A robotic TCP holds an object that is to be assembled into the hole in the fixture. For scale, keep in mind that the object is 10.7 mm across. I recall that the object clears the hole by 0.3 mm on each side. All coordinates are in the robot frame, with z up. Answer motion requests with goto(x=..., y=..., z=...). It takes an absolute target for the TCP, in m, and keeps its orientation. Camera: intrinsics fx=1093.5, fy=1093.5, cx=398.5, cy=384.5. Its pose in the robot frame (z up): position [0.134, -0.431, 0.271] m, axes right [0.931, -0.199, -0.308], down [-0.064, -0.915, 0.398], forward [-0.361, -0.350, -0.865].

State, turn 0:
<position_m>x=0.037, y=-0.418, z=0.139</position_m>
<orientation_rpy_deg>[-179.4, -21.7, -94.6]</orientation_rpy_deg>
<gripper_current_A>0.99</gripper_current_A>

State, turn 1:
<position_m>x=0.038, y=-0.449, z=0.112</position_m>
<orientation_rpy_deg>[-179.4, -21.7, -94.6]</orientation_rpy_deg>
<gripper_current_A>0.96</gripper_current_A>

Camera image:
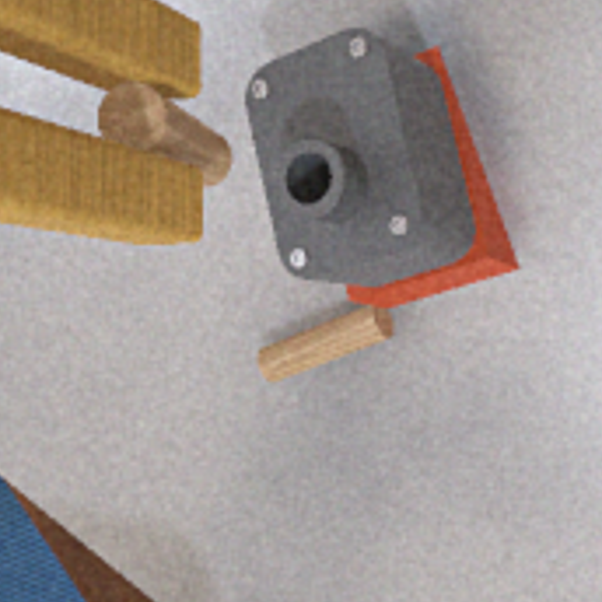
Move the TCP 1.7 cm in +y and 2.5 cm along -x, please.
goto(x=0.013, y=-0.432, z=0.112)

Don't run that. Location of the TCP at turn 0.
x=0.037, y=-0.418, z=0.139
